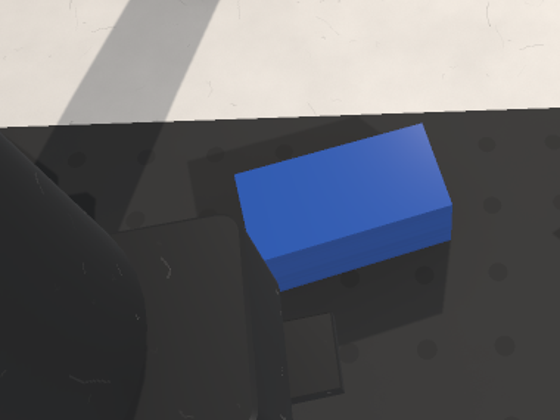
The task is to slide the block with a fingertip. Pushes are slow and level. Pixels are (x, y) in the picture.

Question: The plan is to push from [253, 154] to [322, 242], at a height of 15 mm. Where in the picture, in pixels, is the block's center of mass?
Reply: [347, 208]

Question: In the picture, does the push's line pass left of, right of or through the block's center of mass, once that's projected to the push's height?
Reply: Left of it

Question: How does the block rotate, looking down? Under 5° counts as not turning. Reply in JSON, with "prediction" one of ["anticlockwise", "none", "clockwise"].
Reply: {"prediction": "anticlockwise"}
